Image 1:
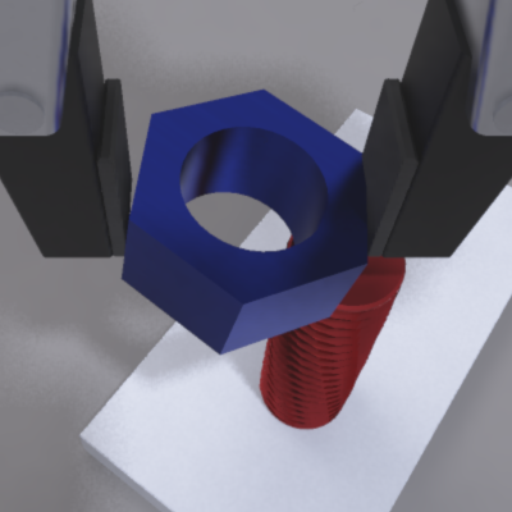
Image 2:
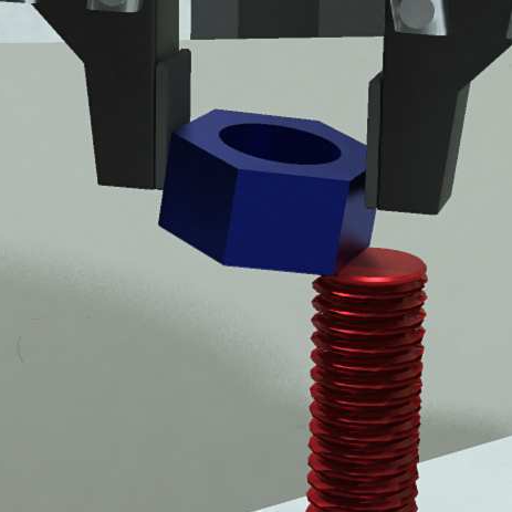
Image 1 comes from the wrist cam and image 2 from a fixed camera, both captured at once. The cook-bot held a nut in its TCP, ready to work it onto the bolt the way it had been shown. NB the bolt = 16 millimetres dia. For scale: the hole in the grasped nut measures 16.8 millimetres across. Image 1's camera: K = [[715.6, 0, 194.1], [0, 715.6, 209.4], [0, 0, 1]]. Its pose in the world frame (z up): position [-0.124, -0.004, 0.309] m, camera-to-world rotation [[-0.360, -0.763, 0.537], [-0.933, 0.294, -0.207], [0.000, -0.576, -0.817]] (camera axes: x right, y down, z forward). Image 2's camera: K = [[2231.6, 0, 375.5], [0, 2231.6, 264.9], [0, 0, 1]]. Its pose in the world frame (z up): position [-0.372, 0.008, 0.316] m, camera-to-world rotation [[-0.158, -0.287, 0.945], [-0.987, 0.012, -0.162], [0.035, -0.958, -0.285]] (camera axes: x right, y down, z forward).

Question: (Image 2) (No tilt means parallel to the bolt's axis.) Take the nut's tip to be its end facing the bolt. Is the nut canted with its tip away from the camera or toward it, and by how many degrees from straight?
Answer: Tip away from the camera, 3.5°

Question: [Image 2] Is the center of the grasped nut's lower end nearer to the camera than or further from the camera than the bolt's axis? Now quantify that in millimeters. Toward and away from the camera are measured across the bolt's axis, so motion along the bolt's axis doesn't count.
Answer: 3.3 mm further

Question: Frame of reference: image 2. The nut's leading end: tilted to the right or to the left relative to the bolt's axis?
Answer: Left

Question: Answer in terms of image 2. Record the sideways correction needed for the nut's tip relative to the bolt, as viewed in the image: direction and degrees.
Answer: Right, 7.8°
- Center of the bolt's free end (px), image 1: (346, 255)
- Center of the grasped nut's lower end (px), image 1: (231, 247)
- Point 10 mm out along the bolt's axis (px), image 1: (361, 211)
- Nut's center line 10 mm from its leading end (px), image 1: (248, 203)
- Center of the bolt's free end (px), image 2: (370, 262)
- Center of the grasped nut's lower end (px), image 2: (264, 237)
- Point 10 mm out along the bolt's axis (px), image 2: (373, 190)
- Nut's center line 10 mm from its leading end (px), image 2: (276, 168)
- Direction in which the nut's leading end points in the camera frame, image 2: [-0.17, 0.93, 0.34]
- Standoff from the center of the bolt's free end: 2.1 mm
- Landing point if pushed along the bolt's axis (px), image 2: (264, 252)
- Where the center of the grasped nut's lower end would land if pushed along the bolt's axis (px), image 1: (230, 255)
